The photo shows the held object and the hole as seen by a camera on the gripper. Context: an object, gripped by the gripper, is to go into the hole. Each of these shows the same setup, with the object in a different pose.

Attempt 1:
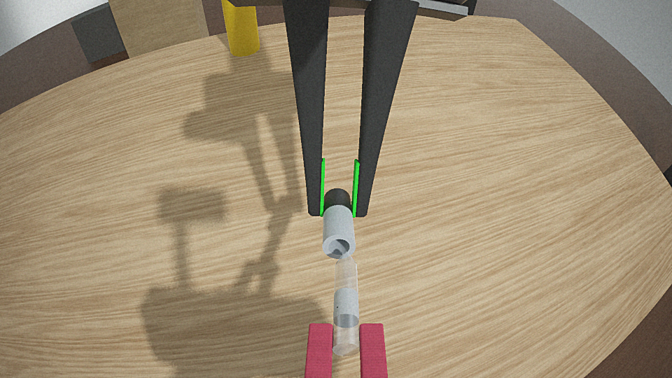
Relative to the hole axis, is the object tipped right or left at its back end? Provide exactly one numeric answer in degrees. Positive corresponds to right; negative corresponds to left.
-2.5

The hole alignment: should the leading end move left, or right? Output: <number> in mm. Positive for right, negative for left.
-3

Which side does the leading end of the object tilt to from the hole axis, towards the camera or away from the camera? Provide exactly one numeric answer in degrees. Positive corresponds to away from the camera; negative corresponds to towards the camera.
0.4

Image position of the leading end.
(346, 253)

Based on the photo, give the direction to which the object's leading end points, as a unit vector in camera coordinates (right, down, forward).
[0.01, -0.50, 0.87]

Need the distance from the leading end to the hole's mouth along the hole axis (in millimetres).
5 mm

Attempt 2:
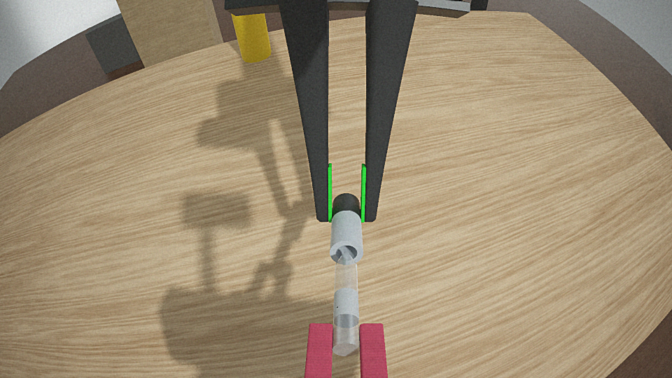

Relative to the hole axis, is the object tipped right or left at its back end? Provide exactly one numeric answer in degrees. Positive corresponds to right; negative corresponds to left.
0.0

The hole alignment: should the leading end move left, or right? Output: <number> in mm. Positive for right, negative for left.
0

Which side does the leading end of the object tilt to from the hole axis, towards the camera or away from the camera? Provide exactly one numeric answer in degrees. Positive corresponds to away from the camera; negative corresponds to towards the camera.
0.0

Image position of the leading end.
(346, 253)

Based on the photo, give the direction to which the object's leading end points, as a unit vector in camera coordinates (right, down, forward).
[0.01, -0.50, 0.87]

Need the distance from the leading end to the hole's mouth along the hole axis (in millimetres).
2 mm

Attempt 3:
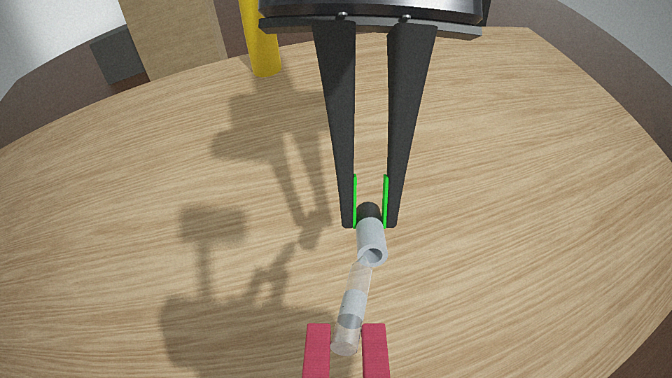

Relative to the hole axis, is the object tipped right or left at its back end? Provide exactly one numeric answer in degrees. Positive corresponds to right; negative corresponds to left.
-10.3

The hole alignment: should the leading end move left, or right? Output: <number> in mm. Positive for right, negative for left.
5

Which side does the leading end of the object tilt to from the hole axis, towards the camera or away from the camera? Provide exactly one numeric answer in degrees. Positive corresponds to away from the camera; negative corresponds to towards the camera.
1.6

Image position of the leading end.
(363, 257)

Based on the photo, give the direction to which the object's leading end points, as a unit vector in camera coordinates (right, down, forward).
[0.20, -0.45, 0.87]

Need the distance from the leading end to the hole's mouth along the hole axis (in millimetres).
11 mm

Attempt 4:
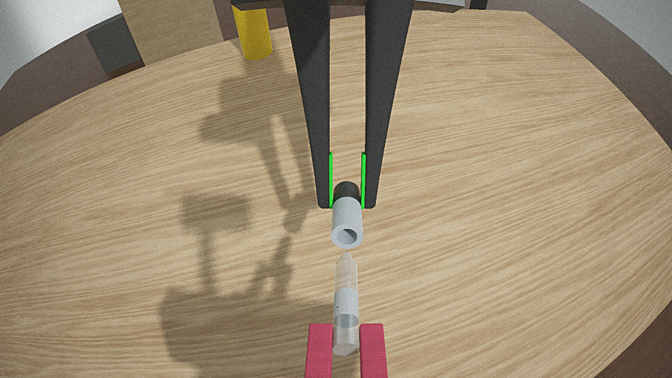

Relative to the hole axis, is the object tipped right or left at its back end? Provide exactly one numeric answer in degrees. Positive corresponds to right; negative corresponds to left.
0.0

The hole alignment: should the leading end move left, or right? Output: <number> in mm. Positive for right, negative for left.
1

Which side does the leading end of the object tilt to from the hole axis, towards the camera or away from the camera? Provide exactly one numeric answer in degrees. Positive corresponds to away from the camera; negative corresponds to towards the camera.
0.0

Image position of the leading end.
(346, 253)

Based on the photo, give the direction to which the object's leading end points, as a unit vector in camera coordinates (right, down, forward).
[0.01, -0.50, 0.87]

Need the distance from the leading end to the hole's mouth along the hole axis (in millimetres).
11 mm

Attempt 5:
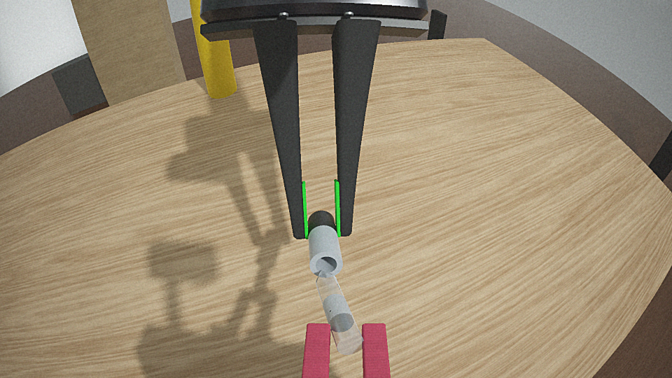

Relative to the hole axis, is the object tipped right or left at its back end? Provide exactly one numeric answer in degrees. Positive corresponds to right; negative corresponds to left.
7.7

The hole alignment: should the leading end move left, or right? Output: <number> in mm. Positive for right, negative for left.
2

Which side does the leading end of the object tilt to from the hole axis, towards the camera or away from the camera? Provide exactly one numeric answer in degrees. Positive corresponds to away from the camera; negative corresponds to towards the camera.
7.0

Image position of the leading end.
(322, 272)

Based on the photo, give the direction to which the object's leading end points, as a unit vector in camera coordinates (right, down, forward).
[-0.23, -0.25, 0.94]

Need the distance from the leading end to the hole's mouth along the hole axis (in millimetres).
0 mm

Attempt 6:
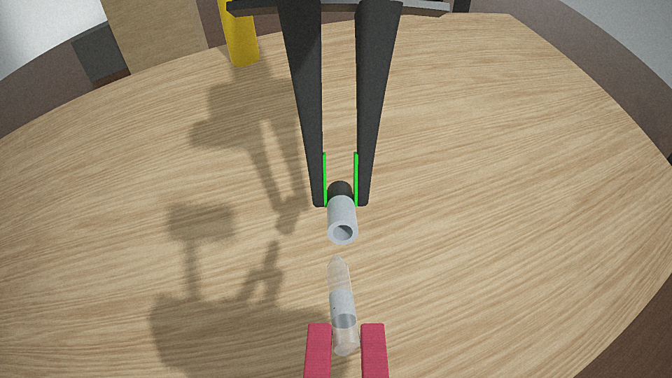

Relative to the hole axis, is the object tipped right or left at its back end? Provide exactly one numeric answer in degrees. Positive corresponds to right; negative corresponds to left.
3.1

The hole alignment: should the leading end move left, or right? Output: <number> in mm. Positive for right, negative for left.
4

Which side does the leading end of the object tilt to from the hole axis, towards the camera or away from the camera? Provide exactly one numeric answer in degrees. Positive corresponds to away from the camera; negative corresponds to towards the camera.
0.9

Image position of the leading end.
(335, 255)

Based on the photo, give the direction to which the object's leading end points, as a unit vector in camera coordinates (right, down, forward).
[-0.09, -0.46, 0.88]

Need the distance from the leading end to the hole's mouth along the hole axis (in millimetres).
17 mm

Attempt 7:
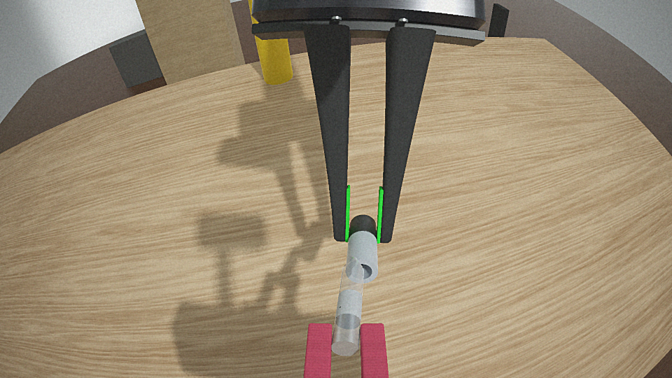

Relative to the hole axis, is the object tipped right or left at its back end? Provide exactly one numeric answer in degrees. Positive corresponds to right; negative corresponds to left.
-1.3

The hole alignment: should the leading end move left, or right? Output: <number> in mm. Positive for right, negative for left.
4

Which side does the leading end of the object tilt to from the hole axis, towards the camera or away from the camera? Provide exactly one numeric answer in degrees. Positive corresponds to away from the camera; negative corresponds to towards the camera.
0.1

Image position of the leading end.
(354, 258)

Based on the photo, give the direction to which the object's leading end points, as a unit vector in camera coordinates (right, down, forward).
[0.10, -0.43, 0.90]

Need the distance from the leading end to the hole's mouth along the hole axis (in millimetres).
0 mm

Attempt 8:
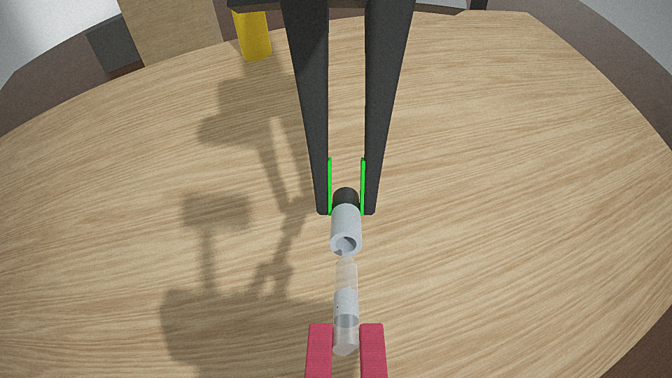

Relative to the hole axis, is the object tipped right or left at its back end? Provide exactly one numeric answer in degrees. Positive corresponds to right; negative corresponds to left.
0.0

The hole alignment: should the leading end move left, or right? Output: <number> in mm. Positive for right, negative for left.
0

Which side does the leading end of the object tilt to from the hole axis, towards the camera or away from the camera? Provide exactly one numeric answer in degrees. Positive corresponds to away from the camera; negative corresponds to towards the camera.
0.0

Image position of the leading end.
(346, 253)

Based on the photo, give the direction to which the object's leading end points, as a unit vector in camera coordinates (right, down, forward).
[0.01, -0.50, 0.87]

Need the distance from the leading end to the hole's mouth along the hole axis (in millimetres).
6 mm
